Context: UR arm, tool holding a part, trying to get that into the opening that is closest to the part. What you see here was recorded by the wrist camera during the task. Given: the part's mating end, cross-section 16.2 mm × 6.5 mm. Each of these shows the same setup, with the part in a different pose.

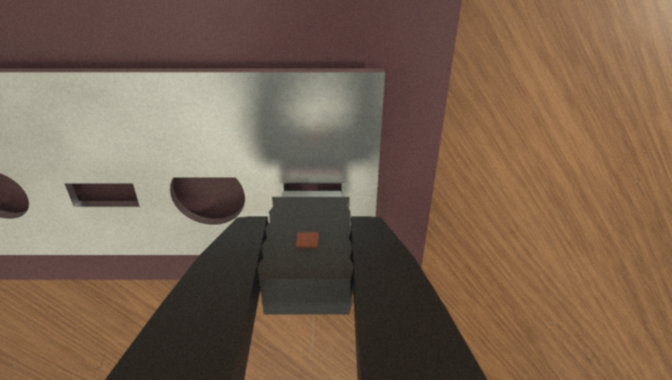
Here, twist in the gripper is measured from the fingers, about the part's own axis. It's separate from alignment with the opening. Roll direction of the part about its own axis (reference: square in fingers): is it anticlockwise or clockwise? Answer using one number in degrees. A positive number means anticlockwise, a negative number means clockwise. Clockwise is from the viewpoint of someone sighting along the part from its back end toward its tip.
0
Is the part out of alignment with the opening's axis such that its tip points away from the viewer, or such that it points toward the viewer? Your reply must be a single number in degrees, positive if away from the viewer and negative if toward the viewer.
0
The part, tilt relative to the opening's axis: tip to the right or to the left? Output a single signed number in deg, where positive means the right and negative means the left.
0
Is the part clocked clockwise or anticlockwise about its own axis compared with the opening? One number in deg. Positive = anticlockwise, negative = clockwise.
0
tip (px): [312, 200]
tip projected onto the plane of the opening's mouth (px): [312, 195]
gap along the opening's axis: 2.5 mm

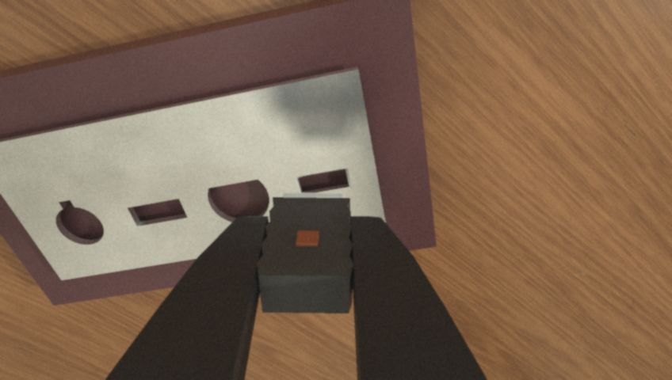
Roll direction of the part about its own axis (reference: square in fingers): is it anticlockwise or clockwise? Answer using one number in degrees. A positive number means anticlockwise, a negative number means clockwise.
-1
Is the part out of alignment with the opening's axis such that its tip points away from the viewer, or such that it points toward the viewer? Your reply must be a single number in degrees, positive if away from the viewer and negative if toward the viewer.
0
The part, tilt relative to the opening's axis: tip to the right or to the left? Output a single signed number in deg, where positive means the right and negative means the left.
0
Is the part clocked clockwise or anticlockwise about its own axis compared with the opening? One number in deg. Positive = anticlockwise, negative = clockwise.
-12
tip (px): [313, 202]
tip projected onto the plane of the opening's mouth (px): [316, 162]
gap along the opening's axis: 24.1 mm

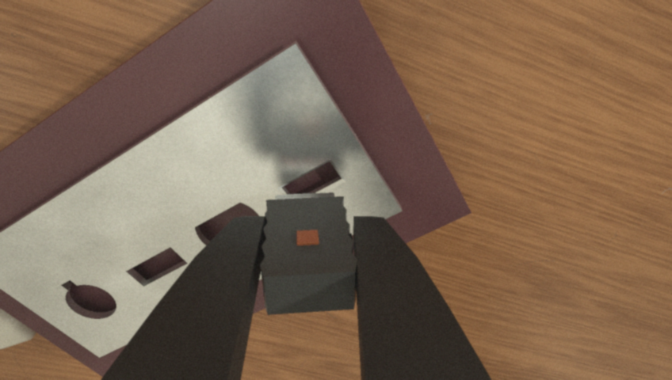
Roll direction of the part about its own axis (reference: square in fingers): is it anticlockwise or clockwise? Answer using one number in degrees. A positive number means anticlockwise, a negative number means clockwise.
0
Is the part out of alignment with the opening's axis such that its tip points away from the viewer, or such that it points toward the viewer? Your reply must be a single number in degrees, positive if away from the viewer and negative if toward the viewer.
+2
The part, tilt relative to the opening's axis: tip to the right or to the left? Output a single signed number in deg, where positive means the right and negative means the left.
-3
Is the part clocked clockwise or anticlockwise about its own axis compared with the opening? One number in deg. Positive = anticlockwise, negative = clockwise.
-31
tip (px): [305, 203]
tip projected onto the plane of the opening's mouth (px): [305, 191]
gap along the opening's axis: 6.3 mm

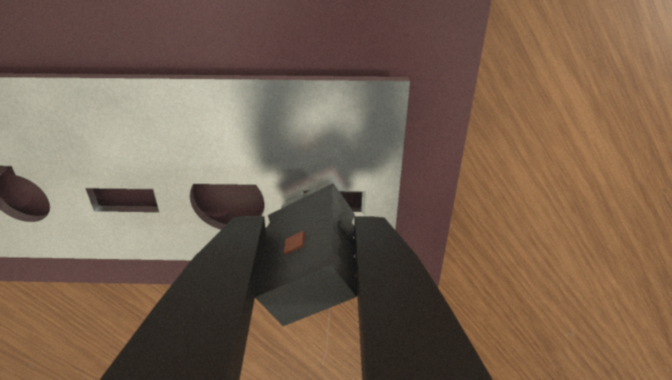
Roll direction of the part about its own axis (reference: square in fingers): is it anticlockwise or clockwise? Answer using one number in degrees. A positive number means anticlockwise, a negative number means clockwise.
+30
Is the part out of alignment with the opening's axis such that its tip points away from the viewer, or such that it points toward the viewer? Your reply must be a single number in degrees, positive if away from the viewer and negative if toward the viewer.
0
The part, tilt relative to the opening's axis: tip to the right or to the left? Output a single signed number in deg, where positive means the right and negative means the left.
-1
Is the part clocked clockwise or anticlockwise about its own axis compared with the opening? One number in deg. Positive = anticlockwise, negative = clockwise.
+30
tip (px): [312, 200]
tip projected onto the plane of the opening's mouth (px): [312, 199]
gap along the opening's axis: 0.4 mm

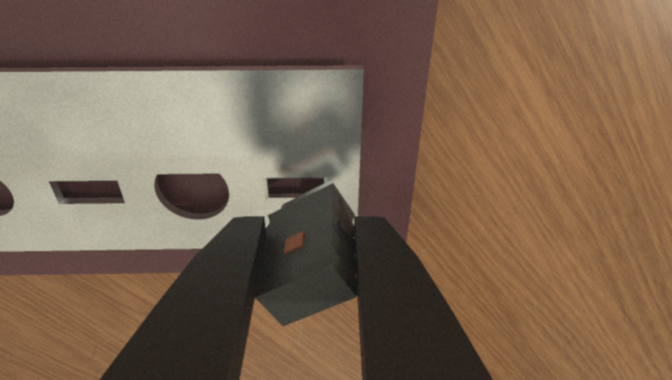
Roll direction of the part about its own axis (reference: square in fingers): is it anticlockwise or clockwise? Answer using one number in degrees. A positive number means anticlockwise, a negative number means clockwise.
+30
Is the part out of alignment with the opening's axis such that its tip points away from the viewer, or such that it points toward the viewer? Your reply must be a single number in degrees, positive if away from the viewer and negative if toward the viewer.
+2
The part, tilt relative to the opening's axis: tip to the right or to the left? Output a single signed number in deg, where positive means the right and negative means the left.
+1
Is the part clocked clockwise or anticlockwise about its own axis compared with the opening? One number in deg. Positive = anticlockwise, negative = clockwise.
+30
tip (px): [312, 200]
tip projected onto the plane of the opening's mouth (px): [312, 189]
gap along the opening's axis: 5.3 mm
